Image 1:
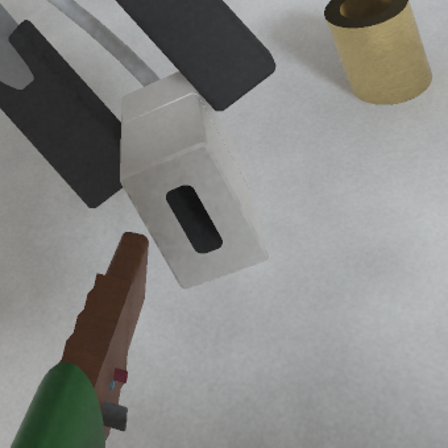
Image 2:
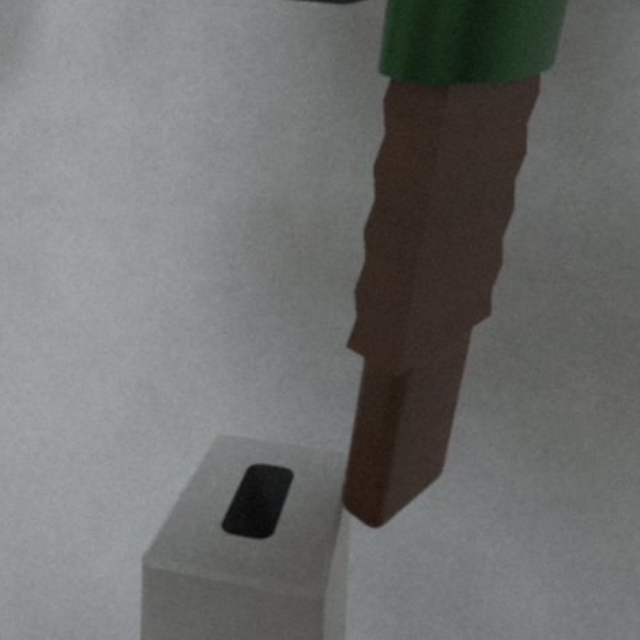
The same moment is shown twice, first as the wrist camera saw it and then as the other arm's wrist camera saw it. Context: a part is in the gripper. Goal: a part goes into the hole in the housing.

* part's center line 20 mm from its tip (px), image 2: [440, 235]
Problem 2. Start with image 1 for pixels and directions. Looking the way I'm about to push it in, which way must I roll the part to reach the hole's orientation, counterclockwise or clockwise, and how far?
Counterclockwise, 31°.
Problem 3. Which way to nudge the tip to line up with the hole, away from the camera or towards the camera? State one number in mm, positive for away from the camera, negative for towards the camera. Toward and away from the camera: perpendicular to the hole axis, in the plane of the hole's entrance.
-5.6
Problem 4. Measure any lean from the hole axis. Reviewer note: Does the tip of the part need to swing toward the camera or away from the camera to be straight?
The tip needs to swing 8° toward the camera.
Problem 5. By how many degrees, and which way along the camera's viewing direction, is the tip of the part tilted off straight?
8° away from the camera
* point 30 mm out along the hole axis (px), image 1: [223, 427]
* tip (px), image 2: [393, 488]
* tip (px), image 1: [133, 265]
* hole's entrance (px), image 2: [259, 498]
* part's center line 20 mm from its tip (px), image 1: [96, 368]
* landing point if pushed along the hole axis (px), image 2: [392, 503]
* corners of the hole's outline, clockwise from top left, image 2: [250, 461], [296, 468], [271, 542], [216, 532]
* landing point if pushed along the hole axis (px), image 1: [133, 259]
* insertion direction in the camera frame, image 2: [-0.03, 0.99, 0.10]
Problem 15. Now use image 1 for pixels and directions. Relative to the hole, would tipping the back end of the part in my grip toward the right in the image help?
Yes
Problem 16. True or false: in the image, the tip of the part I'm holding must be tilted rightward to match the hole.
False
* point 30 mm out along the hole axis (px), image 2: [272, 82]
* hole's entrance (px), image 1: [194, 219]
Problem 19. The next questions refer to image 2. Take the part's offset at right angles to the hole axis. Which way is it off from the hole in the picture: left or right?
Right
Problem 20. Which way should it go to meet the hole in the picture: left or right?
Left
